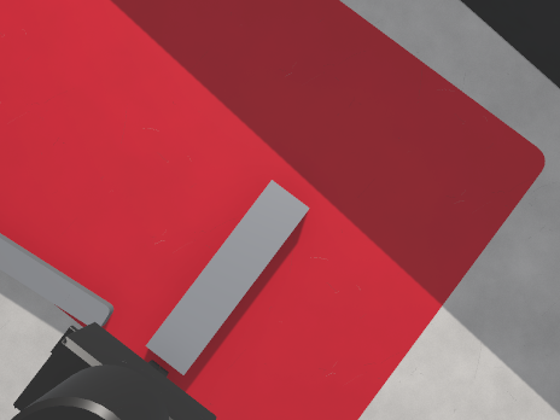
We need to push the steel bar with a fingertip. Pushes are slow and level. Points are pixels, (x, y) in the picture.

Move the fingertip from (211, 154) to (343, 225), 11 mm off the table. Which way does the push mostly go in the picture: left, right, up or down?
right

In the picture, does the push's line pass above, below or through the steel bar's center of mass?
Above it

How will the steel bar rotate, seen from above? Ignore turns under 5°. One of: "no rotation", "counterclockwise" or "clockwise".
clockwise
